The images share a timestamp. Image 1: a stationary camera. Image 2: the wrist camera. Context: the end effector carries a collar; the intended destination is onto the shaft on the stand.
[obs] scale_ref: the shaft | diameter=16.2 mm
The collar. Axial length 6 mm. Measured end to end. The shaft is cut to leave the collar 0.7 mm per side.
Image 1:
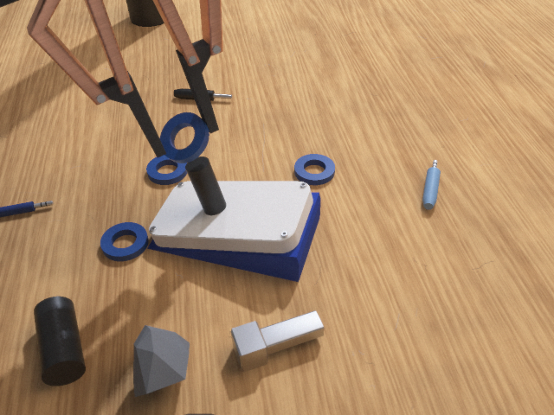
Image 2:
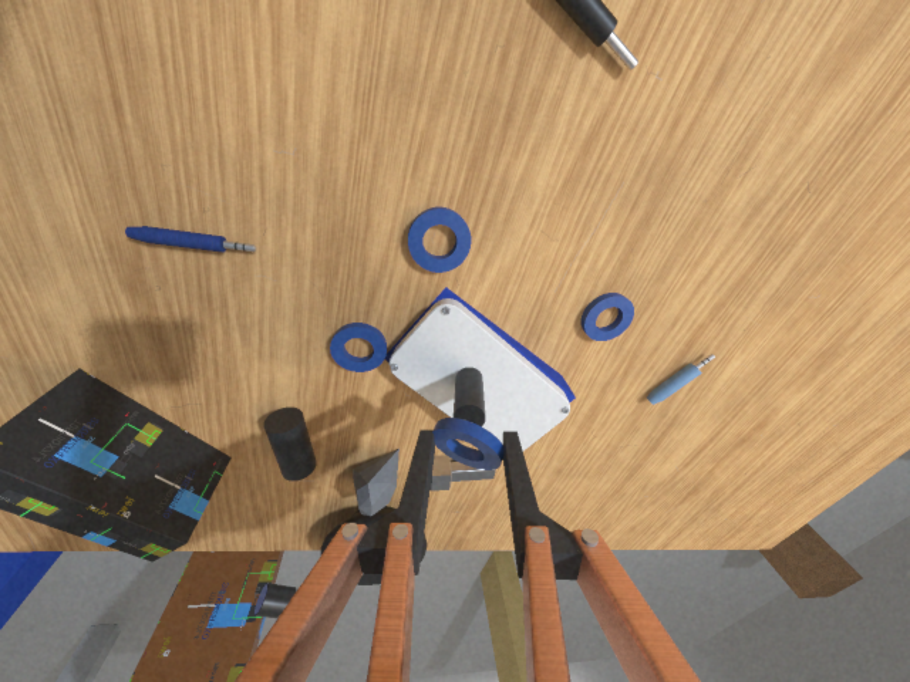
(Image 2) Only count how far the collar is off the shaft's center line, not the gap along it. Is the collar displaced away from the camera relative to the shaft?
No
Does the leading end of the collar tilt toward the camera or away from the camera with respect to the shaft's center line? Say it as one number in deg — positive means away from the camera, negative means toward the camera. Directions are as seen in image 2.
-24
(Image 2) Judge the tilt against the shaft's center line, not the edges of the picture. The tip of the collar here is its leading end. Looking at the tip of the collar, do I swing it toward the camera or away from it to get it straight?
Away
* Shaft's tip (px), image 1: (197, 164)
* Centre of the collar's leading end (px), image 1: (186, 139)
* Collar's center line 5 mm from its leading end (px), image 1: (182, 136)
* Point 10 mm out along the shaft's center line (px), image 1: (192, 151)
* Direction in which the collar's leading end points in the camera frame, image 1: [0.35, 0.28, 0.90]
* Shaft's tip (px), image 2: (469, 418)
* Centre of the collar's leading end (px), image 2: (469, 438)
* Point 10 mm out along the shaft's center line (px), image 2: (469, 431)
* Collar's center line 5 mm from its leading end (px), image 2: (465, 449)
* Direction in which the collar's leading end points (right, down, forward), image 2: [0.38, -0.70, 0.61]
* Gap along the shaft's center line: 18.1 mm
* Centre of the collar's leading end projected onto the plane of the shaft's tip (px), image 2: (469, 413)
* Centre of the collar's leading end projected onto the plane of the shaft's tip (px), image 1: (196, 162)
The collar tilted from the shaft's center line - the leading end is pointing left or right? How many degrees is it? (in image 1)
Right, 18°
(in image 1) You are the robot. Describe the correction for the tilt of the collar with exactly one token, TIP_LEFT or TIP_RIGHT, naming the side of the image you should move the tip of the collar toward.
TIP_LEFT
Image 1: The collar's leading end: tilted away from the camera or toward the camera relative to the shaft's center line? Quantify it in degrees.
Away, 26°
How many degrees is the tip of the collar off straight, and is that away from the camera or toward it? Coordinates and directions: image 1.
26°, away from the camera
